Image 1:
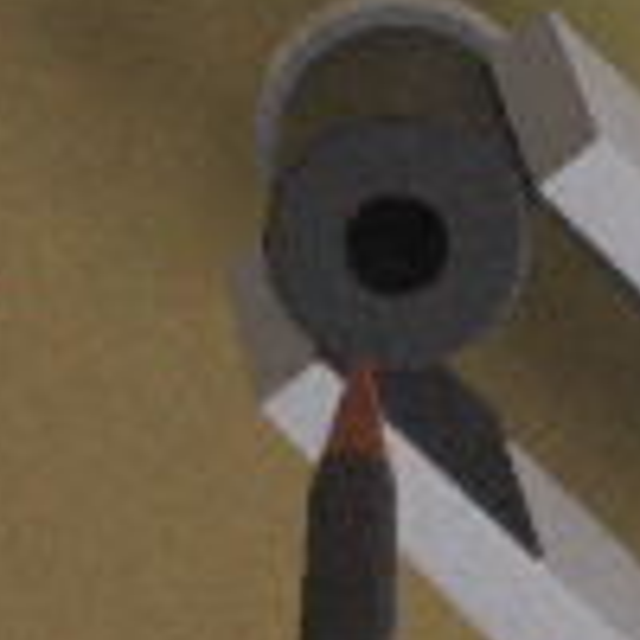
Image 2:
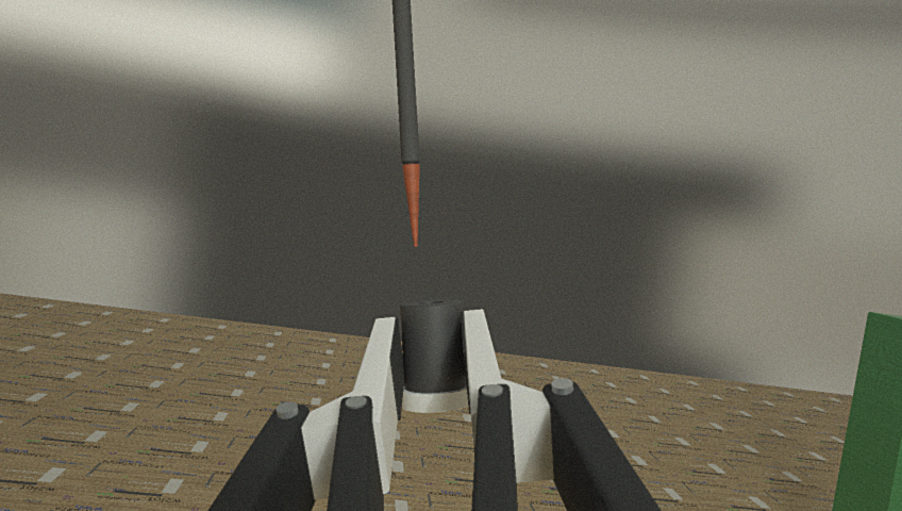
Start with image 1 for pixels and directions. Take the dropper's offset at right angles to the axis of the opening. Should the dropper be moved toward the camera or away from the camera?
toward the camera
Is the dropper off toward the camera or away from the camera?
away from the camera
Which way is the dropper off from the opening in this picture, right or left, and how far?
Left, 2.1 mm
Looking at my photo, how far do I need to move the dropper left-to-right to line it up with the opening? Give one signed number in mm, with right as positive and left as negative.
+2.1 mm
